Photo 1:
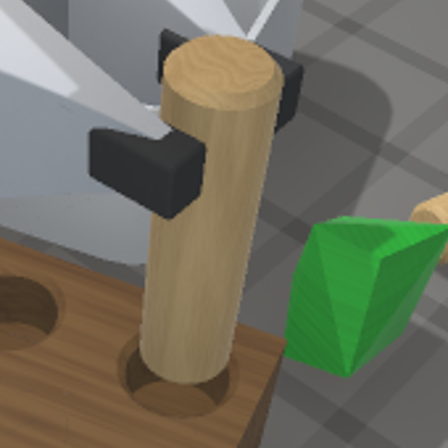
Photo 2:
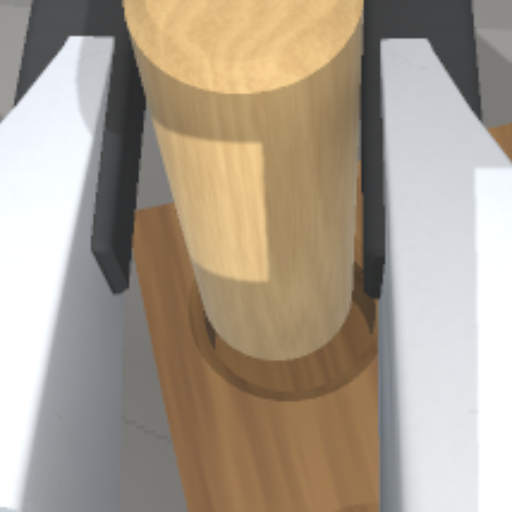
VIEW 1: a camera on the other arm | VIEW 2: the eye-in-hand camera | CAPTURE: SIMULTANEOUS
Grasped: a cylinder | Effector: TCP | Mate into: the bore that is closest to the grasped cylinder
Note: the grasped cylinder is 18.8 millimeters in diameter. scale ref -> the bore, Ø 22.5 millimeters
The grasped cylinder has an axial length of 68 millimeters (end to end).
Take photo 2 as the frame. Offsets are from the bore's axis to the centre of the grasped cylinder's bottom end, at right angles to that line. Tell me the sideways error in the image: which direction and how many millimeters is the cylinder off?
Left, 1.3 mm
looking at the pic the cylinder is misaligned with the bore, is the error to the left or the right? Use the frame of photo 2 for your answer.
to the left
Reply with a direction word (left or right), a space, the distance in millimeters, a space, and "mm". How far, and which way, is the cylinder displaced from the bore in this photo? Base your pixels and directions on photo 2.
left 1.3 mm
